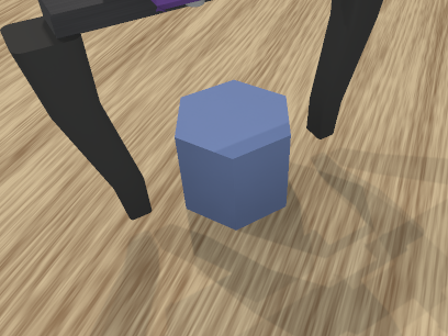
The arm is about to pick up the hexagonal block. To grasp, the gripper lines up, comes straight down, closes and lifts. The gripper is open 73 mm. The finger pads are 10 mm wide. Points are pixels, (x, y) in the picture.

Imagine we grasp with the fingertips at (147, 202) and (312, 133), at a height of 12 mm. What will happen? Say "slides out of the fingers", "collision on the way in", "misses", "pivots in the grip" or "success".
success
